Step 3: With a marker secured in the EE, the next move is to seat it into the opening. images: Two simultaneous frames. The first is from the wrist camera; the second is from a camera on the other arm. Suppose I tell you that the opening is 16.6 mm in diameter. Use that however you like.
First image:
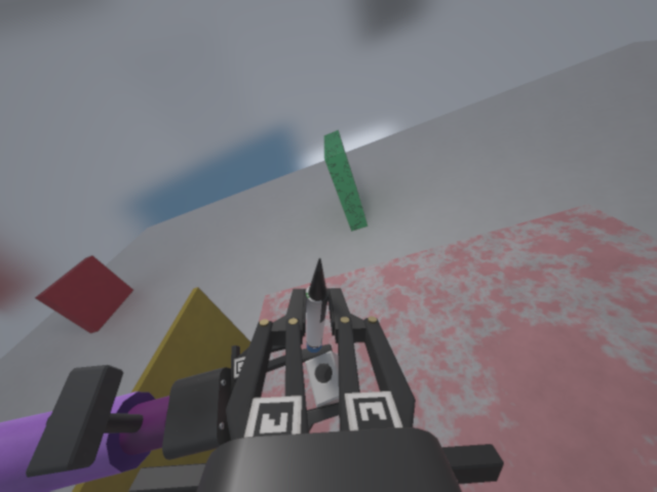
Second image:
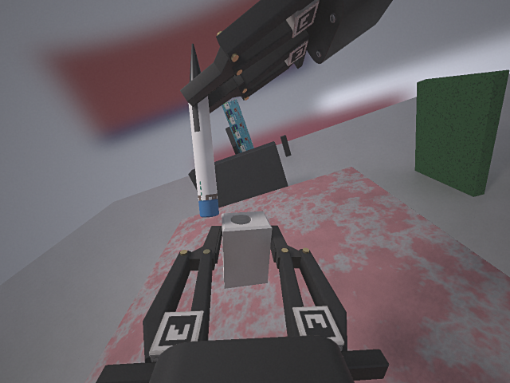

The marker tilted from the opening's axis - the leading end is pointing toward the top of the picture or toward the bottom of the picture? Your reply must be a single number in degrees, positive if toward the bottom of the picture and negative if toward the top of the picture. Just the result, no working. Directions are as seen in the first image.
16
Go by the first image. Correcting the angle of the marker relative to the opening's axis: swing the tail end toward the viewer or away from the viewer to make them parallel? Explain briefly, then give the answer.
Leading end at (314, 345)
50 mm back along its center line: (315, 322)
If it were straight, that would be at (295, 333)
The difference has a component of 11.7 px toward the viewer
At about 1.18 px/mm, that's 11.7 / 1.18 = 9.9 mm
Its tail end leans asin(9.9 / 50) = 11° that way, so its leading end points away from the viewer
=> away
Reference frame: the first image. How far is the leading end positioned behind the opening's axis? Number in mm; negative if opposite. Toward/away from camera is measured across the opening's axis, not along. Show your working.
The first image: leading end at (314, 345), opening at (323, 373)
The second image: leading end at (209, 215), opening at (241, 218)
Let g be the gap along the axis, d the offset away from the first image's camera, and s the offset downward in the first image
s ≈ -17.7 mm
In the first image it looks 15.6 mm out along the axis: 0.26 g + 0.96 d + 0.13 s = 15.6
In the second image it looks 2.1 mm out along the axis: 0.87 g - 0.39 d - 0.29 s = 2.1
Solving: g = 4.3 mm, d = 17.5 mm
=> 17.5
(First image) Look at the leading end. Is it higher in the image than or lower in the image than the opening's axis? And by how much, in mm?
17.7 mm higher
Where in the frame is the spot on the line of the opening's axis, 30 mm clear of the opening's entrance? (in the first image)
(314, 369)
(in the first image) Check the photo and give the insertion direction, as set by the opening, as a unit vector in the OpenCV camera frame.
[0.23, 0.52, 0.82]
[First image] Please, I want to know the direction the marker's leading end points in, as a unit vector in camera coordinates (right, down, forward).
[-0.07, 0.66, 0.75]
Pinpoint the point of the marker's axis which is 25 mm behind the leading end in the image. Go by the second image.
(206, 184)
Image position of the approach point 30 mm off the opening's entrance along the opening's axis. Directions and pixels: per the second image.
(241, 184)
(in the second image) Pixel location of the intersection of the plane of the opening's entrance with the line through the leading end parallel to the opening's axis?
(210, 220)
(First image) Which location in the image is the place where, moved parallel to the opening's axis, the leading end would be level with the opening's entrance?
(315, 345)
